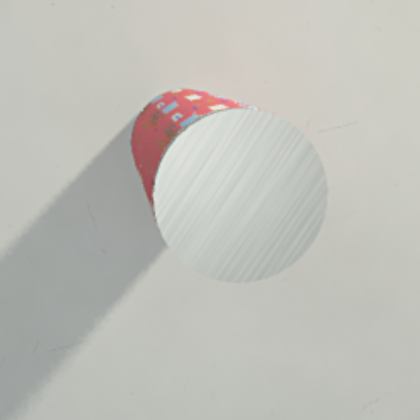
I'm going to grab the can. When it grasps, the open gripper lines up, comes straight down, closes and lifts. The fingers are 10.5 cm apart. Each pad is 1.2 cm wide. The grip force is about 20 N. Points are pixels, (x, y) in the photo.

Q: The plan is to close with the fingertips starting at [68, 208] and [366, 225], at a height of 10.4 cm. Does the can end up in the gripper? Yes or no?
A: Yes
